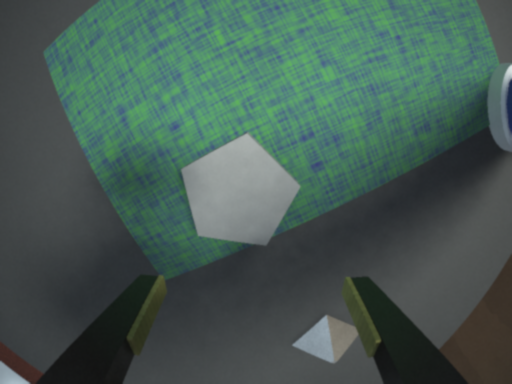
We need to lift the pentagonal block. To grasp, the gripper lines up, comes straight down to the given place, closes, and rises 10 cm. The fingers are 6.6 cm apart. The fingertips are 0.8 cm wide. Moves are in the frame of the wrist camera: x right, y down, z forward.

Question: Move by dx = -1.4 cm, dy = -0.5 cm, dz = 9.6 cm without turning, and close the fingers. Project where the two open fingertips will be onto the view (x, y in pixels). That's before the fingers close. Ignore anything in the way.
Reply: (191, 230) and (281, 232)

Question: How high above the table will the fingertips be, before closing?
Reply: 0.8 cm

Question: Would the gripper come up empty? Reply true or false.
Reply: false

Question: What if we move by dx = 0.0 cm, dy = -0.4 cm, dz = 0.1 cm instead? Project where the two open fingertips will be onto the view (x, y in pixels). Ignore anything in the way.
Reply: (166, 273) and (342, 274)

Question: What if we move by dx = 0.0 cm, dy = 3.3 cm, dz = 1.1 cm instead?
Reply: (181, 342) and (329, 342)
